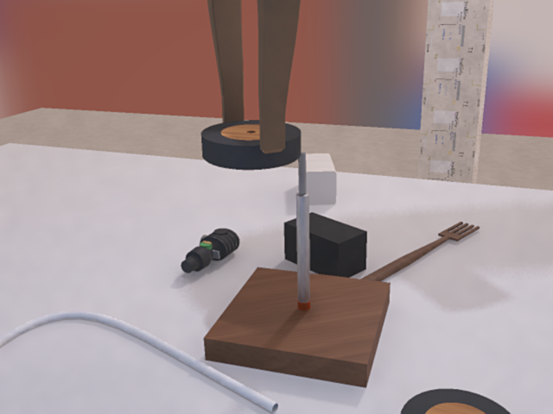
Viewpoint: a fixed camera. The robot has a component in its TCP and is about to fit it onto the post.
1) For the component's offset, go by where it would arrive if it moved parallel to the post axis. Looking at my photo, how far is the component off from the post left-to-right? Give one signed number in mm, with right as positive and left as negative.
-28.5 mm
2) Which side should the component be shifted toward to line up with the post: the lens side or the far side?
the far side
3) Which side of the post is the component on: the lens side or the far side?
the lens side
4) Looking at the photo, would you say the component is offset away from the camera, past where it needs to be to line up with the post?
No
